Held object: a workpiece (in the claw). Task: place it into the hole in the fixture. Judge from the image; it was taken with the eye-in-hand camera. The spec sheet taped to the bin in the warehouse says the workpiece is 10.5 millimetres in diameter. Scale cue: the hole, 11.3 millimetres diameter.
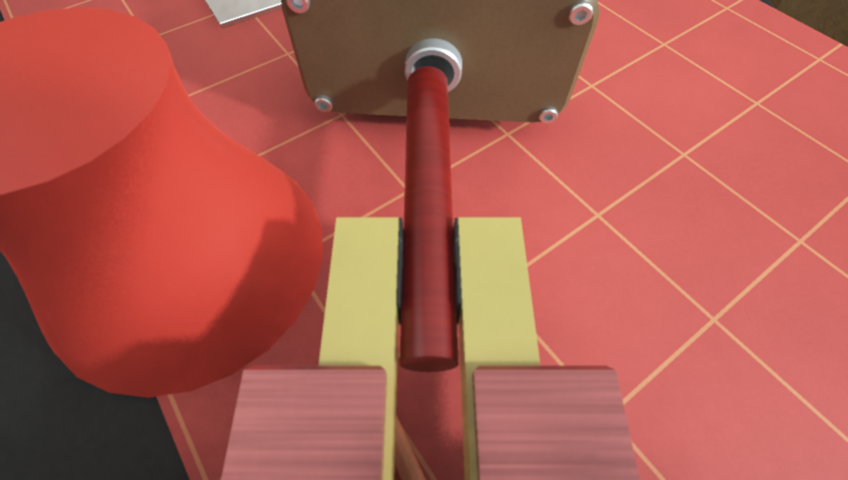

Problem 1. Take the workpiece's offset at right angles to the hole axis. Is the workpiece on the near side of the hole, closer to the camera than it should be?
No

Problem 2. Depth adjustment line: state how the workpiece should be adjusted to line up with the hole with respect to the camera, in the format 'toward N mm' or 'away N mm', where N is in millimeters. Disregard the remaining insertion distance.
toward 0.6 mm

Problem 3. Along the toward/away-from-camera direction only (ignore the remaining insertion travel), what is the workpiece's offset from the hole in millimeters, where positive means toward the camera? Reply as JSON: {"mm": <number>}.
{"mm": -0.6}

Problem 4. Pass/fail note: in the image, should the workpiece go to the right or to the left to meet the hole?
To the right

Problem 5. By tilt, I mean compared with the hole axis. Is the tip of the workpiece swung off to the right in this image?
No.
